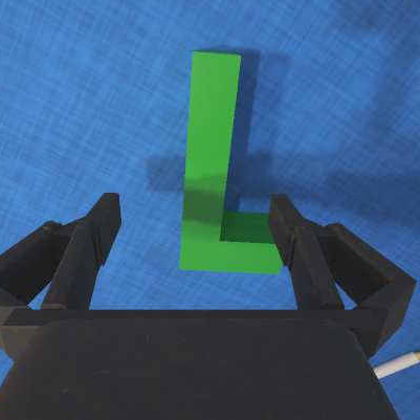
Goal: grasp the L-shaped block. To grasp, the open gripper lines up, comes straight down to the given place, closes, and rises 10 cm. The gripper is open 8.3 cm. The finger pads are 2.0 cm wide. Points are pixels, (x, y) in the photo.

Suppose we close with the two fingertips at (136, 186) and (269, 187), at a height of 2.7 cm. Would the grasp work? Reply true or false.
true
